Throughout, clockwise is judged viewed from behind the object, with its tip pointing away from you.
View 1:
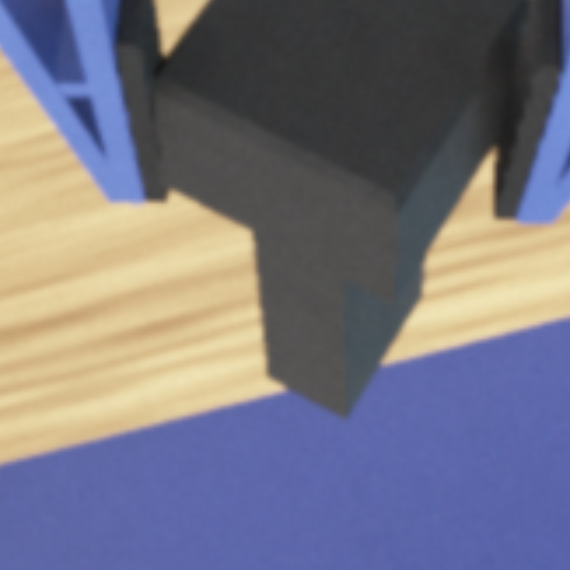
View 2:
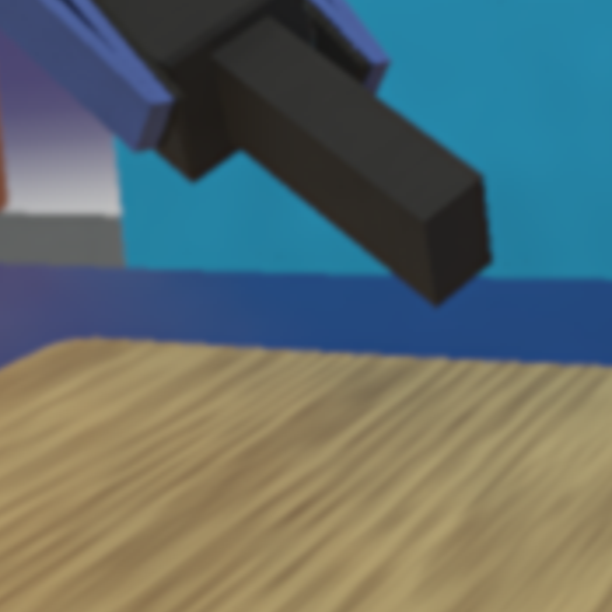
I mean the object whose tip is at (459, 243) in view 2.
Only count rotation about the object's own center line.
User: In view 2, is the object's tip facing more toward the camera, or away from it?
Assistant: toward
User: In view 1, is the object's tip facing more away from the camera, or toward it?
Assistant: away
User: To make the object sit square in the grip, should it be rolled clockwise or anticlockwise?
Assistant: anticlockwise
